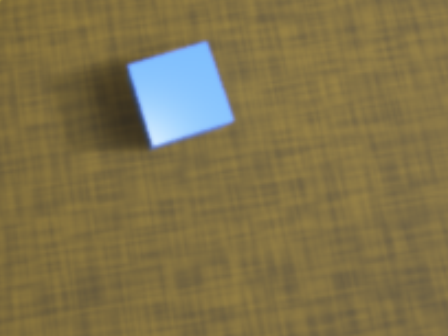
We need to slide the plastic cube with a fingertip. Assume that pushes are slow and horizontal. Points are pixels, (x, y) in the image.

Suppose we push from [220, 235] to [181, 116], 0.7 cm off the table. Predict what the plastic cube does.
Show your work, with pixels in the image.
In the image, it goes mostly up.
The center of mass is at [176, 98].
The push's line passes through the center of mass.
Pushing up, through the center of mass, slides it with almost no turn.
Answer: It slides along with almost no turn.
